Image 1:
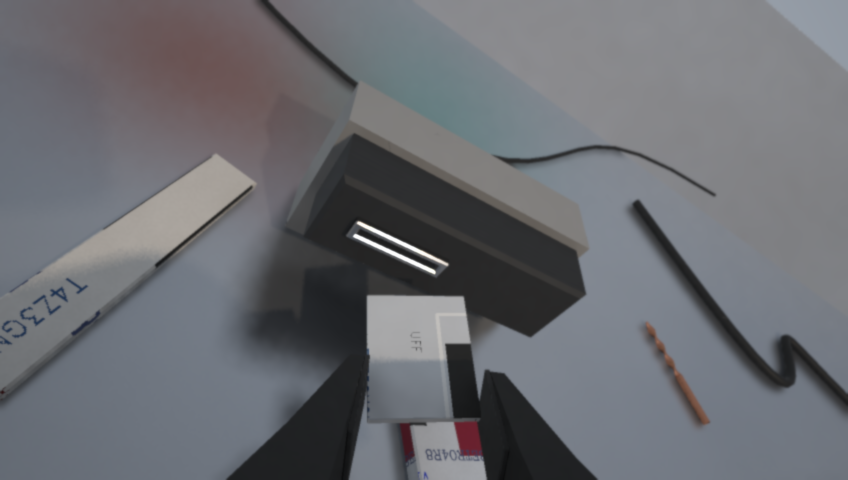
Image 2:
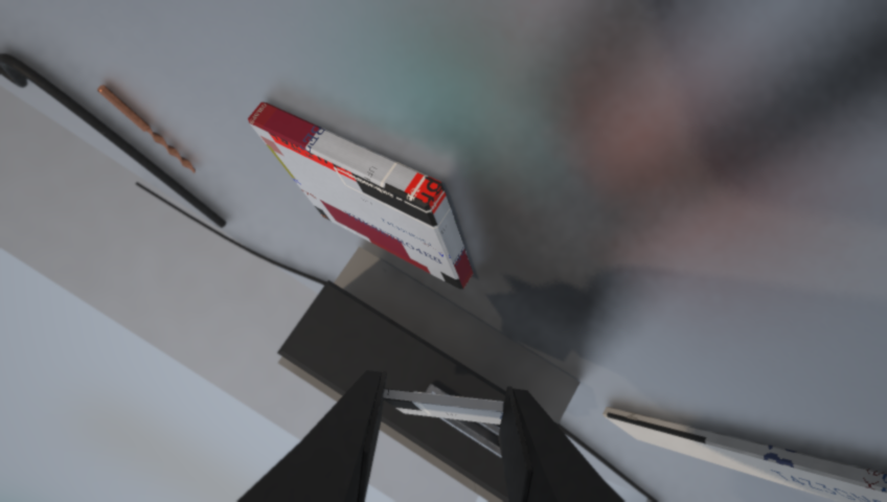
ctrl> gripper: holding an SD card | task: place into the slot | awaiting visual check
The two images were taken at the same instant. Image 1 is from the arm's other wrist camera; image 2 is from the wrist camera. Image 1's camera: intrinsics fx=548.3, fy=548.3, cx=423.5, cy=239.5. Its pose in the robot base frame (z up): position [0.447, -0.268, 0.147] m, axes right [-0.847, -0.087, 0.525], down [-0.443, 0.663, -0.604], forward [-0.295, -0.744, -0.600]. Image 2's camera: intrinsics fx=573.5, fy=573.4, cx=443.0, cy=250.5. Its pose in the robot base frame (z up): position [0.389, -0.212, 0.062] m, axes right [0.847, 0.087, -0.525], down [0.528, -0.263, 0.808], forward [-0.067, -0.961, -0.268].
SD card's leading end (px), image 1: (415, 297)
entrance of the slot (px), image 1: (398, 251)
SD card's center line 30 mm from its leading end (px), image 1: (424, 411)
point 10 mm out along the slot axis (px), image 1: (395, 279)
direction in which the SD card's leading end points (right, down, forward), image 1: [-0.07, -0.73, 0.68]
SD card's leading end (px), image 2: (451, 414)
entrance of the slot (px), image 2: (468, 421)
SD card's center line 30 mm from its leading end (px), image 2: (443, 401)
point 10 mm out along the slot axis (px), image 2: (471, 421)
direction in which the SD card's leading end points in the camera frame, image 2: [0.07, 0.35, 0.93]
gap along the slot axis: 14 mm
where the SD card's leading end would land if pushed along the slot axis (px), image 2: (448, 415)
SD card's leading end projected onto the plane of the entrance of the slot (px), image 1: (418, 256)
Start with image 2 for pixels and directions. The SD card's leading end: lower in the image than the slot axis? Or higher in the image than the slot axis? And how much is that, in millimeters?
higher, 2 mm
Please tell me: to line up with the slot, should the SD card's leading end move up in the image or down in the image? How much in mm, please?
down, 2 mm
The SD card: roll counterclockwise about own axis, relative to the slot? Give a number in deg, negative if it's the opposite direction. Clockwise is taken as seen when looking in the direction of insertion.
25
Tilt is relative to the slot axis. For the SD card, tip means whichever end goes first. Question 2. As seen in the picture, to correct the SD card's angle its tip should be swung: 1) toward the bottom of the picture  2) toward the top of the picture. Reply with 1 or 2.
2
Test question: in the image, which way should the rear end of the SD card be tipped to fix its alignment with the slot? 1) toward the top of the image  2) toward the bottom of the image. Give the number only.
2
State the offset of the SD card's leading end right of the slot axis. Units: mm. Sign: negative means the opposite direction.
-5
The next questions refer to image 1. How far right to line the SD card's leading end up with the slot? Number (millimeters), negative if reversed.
-5
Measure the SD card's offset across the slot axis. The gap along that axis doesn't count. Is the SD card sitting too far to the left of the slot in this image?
No
